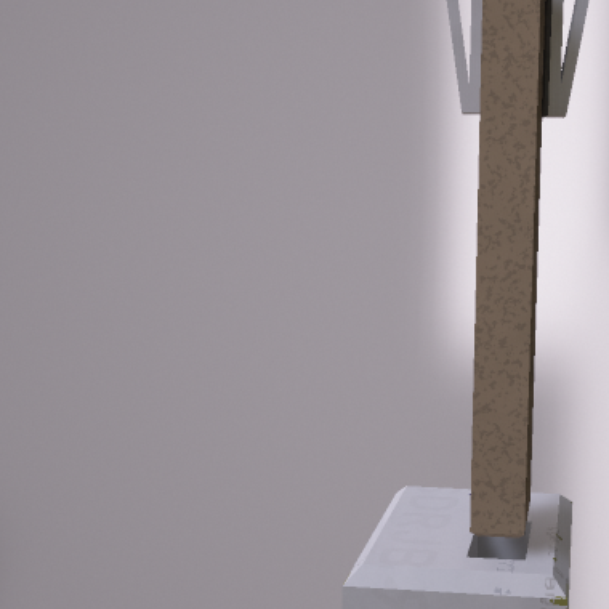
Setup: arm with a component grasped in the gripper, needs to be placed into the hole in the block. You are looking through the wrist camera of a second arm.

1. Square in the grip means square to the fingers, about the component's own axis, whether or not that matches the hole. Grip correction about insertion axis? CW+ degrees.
-7°
